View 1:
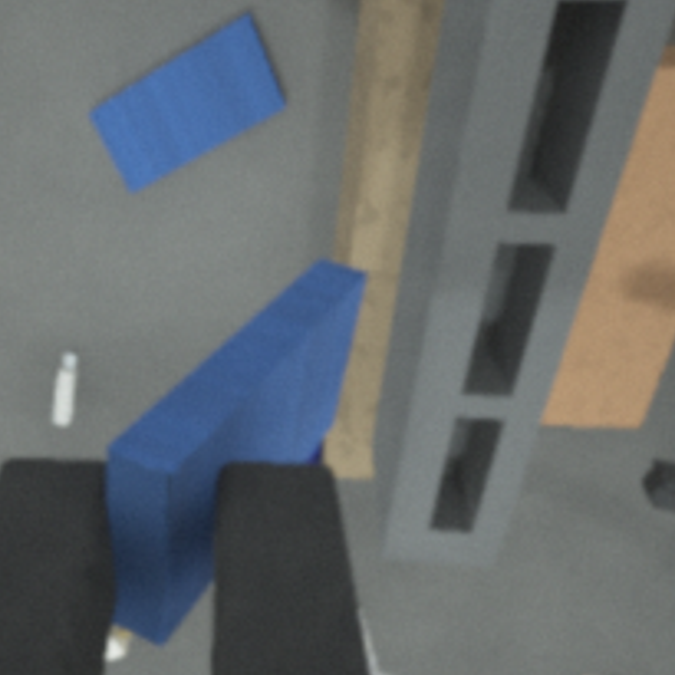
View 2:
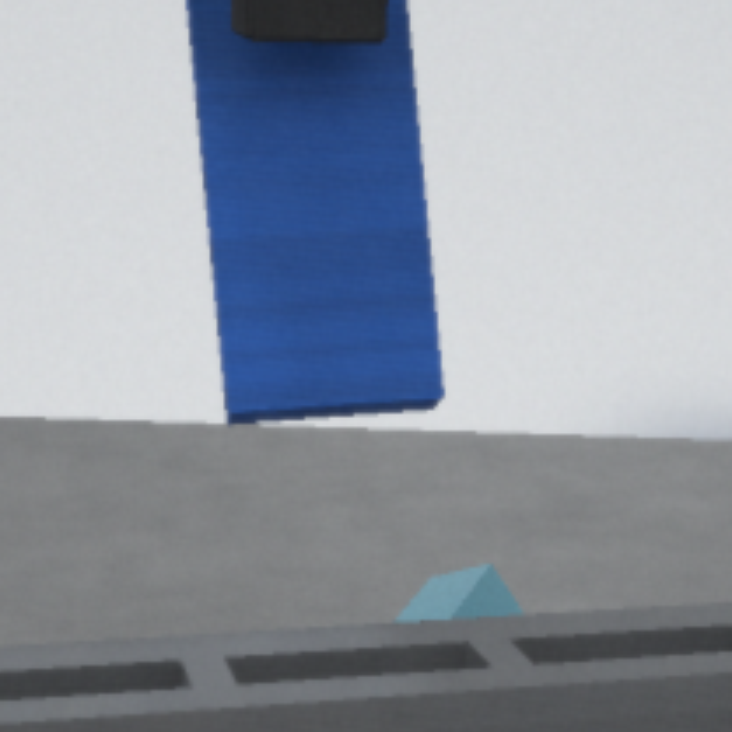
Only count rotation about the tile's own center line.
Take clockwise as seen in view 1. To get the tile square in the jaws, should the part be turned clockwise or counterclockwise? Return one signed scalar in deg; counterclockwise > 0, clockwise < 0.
4.9
